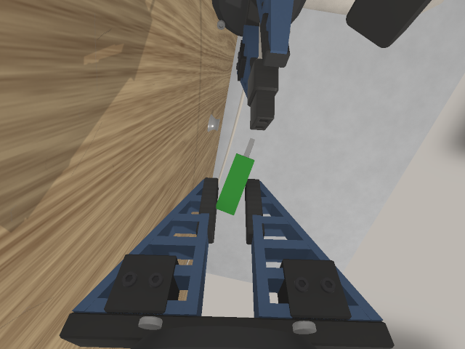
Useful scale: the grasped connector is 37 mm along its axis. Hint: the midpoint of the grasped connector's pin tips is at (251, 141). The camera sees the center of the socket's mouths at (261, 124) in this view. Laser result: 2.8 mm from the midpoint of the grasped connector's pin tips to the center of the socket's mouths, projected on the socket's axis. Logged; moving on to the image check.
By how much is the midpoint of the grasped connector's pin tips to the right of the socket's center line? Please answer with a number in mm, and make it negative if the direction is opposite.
-4
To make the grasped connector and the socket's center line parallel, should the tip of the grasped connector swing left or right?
Left
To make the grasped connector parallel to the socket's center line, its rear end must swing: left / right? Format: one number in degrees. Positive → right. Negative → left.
19
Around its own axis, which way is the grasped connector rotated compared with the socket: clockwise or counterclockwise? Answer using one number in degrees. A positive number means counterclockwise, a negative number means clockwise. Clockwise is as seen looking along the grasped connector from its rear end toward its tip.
6
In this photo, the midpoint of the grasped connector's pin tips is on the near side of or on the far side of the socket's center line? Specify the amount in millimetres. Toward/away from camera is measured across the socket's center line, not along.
Far side, 17 mm
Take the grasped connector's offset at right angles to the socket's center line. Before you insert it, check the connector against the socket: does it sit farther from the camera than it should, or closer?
Farther
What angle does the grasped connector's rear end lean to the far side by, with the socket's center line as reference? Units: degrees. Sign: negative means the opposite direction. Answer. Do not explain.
-4
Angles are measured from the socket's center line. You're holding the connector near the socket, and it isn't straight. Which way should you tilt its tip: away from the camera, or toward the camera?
toward
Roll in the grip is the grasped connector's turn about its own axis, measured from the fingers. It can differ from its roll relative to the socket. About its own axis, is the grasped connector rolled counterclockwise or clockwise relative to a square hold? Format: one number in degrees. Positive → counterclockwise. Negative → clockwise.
1
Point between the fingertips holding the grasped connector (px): (231, 184)
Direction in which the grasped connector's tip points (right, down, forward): [0.36, -0.92, 0.13]
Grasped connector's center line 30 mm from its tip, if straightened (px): (250, 202)
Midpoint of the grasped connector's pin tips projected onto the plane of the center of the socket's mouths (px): (251, 136)
